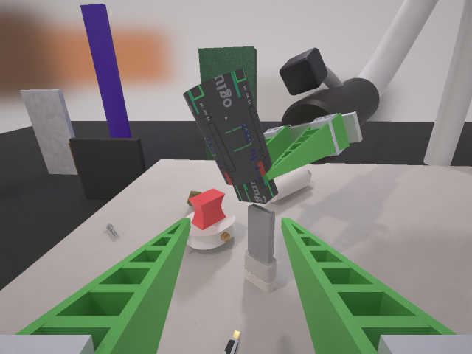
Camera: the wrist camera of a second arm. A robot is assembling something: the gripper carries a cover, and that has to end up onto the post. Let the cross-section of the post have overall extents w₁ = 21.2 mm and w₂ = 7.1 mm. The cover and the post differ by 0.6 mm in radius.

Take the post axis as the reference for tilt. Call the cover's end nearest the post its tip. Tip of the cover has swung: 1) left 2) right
2
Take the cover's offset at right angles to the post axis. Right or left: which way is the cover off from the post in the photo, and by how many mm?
Left, 2.4 mm
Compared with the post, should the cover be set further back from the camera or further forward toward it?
Further forward
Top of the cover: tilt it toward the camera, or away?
Toward
